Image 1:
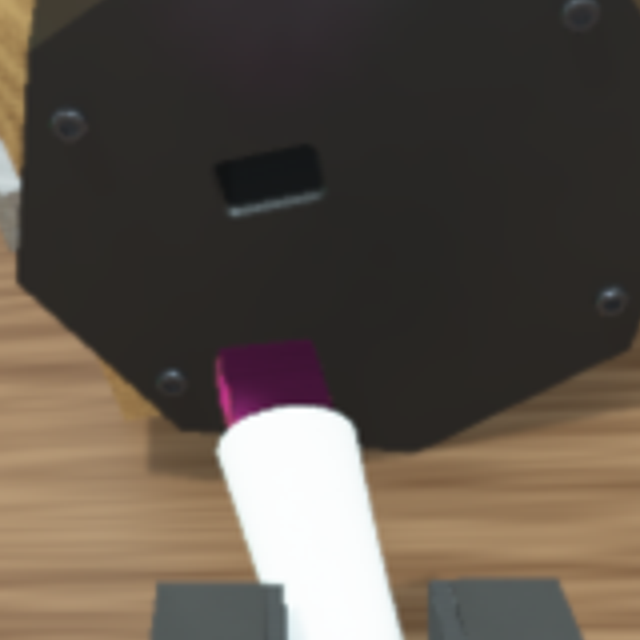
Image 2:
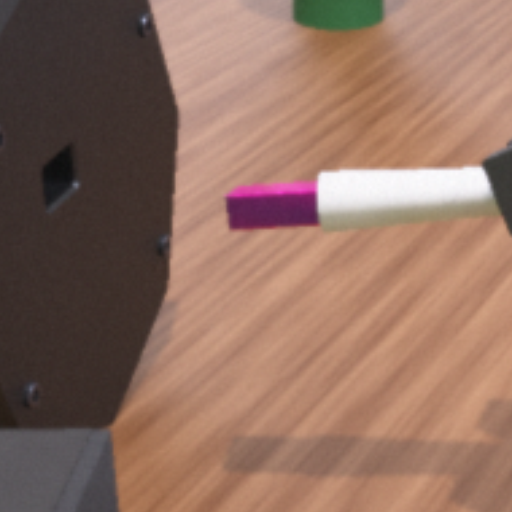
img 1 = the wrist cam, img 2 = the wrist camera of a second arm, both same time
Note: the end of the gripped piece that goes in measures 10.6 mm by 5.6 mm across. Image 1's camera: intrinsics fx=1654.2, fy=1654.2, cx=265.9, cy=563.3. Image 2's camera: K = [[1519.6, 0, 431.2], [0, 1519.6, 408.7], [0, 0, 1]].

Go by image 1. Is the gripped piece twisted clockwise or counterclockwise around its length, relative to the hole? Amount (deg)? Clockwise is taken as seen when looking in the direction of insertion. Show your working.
Across its leading end, its midline runs from (219, 367) to (310, 358)
Matched to the hole, that would run from (221, 376) to (309, 349)
So it's rolled about 14° clockwise
=> clockwise, 14°

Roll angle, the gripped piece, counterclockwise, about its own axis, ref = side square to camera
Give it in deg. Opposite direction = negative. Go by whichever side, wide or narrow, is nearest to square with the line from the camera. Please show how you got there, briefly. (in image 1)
Across its leading end, its midline runs from (219, 367) to (310, 358)
Square to the camera, that would run from (221, 375) to (309, 351)
So it's rolled about 11° clockwise
=> -11

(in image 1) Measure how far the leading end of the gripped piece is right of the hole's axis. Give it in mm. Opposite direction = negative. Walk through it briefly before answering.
Leading end at (265, 363), hole at (269, 180)
Gap along the axis ≈ 29.3 mm
Pushed straight in, it lands at (262, 195)
Its miss has a component of 7.3 px left
Scale that way ≈ 8.28 px/mm
Offset = 7.3 / 8.28 = 0.9 mm
=> -0.9

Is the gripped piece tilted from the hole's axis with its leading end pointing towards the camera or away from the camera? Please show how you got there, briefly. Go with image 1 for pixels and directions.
Leading end at (265, 363)
30 mm back along its center line: (313, 544)
If it were straight, that would be at (268, 574)
The difference has a component of 24.7 px towards the camera
At about 6.56 px/mm, that's 24.7 / 6.56 = 3.8 mm
Its tail end leans asin(3.8 / 30) = 7° that way, so its leading end points away from the camera
=> away

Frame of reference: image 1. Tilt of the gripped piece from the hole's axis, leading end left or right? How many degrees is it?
left, 9°

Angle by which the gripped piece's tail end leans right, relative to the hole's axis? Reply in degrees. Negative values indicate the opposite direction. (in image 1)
9

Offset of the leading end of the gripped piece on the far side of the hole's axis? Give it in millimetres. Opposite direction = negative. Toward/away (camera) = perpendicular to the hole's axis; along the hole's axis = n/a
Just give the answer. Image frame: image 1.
2.2

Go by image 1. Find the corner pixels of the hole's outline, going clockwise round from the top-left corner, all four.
(213, 167), (312, 146), (324, 193), (228, 213)

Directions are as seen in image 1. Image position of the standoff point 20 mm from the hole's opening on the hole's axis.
(271, 291)

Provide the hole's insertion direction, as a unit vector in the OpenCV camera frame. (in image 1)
[-0.01, -0.77, 0.64]

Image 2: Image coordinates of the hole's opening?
(60, 177)

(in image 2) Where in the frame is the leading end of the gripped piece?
(232, 208)

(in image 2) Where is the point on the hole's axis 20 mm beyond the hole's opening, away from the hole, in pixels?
(178, 188)

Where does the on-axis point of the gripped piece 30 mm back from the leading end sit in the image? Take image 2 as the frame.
(422, 196)

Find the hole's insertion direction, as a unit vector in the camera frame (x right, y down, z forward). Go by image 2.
[-0.98, -0.11, 0.18]

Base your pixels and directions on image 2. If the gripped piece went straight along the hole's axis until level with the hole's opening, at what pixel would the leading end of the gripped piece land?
(58, 192)

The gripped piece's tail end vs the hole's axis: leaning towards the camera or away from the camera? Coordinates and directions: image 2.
away

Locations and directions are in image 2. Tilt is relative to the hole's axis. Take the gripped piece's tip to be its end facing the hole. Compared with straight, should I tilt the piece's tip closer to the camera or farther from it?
Farther from the camera.
